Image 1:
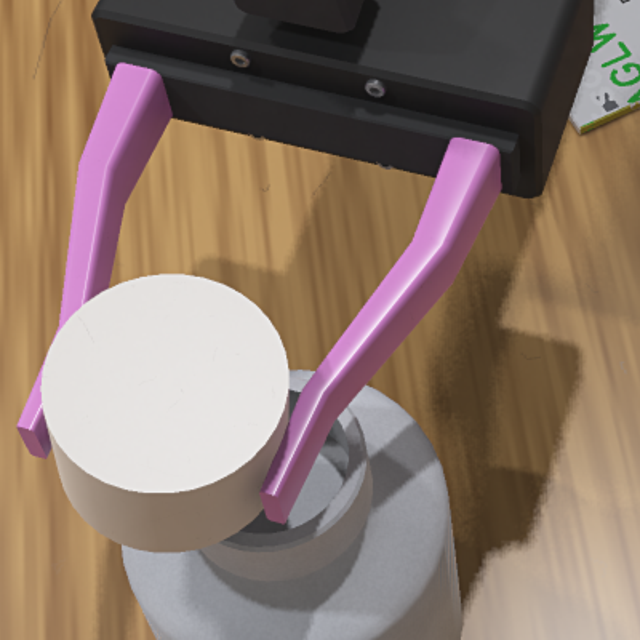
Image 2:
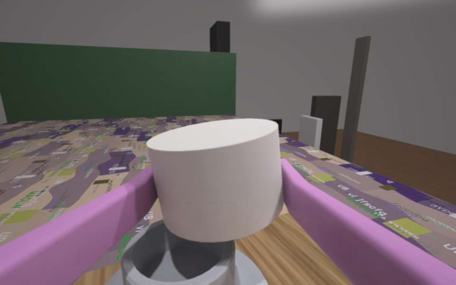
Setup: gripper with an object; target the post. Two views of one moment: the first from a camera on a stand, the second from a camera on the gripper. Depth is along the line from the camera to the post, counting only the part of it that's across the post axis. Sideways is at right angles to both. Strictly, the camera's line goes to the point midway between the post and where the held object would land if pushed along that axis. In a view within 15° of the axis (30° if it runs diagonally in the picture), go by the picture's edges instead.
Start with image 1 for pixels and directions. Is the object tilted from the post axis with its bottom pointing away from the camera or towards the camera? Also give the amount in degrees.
5° away
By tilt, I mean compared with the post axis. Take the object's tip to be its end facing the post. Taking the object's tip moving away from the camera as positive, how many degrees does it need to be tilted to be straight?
-5°
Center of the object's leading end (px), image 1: [173, 445]
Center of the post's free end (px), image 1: [268, 459]
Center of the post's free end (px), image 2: [180, 244]
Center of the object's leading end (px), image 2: [223, 202]
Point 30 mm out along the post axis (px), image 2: [176, 175]
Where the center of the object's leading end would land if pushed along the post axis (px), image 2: [223, 231]
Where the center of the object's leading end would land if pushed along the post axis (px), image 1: [184, 474]
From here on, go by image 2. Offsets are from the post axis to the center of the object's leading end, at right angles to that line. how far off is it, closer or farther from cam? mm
farther, 6.4 mm
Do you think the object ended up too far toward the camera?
No
